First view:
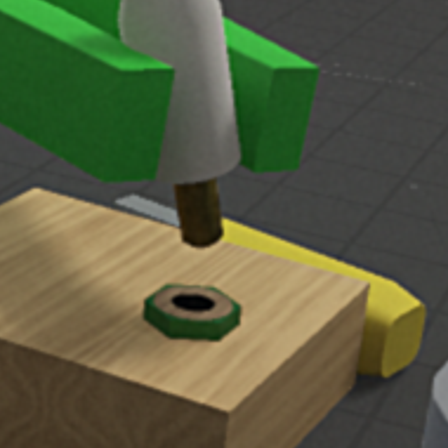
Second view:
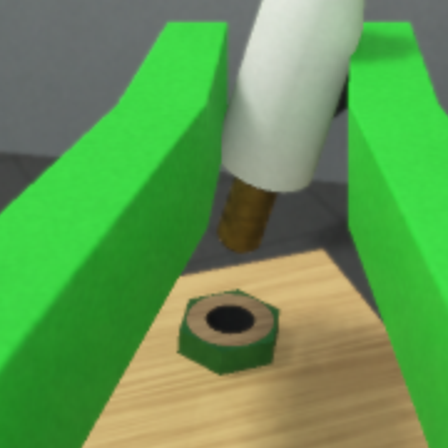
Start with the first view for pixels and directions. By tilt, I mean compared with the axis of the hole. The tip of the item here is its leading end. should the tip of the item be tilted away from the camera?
no
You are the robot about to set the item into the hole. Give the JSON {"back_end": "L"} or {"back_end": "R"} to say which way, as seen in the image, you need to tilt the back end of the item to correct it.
{"back_end": "R"}
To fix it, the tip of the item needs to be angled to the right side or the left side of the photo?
It needs to be angled to the left side.
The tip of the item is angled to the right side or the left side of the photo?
It is angled to the right side.
